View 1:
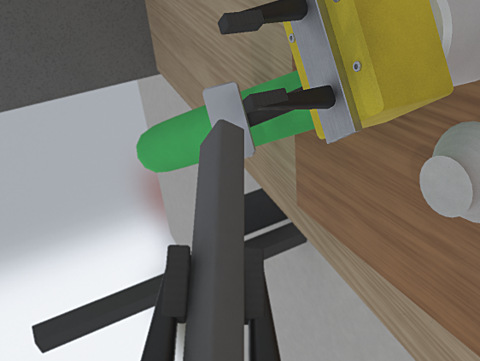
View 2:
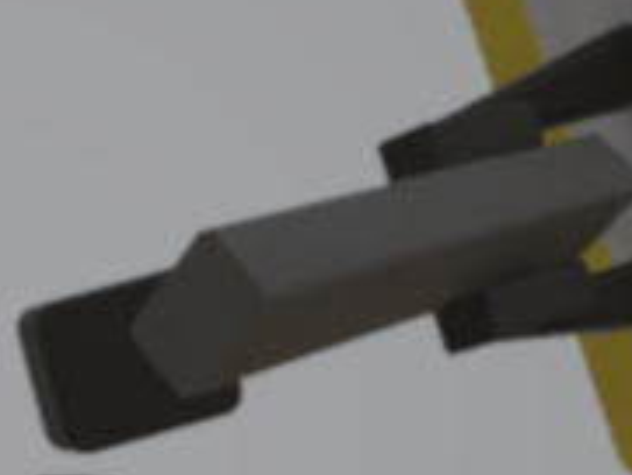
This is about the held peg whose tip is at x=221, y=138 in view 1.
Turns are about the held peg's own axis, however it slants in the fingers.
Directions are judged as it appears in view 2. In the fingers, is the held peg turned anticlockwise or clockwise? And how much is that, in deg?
anticlockwise, 27 deg
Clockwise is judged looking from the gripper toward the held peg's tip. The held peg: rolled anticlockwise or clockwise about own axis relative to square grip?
clockwise
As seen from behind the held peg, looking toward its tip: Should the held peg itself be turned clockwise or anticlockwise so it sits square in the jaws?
anticlockwise
